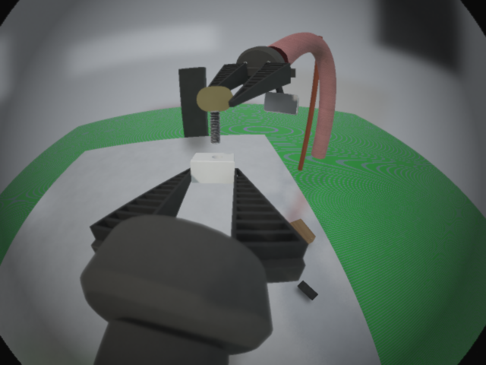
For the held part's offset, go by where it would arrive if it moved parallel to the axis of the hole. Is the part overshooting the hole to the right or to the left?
left

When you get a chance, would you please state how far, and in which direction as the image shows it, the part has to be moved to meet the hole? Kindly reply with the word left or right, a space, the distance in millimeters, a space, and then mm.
right 1.8 mm

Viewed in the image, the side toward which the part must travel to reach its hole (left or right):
Right
